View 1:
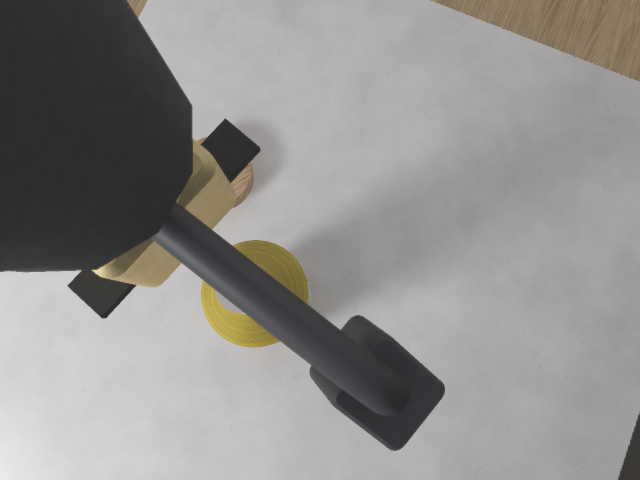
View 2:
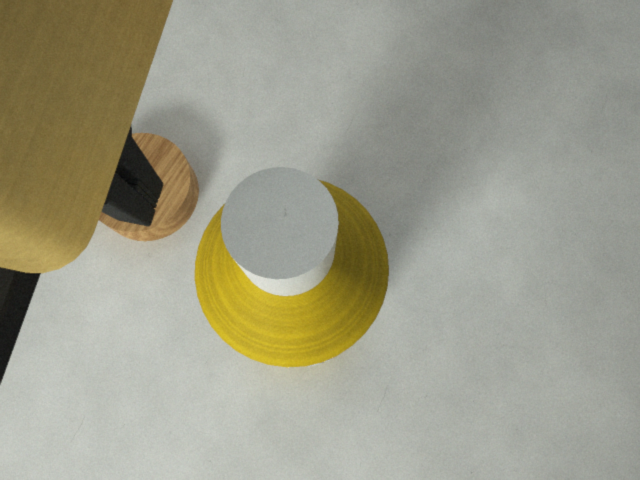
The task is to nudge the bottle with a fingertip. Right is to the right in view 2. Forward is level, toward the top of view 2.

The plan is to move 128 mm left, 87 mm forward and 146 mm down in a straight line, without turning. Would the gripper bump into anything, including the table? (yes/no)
no
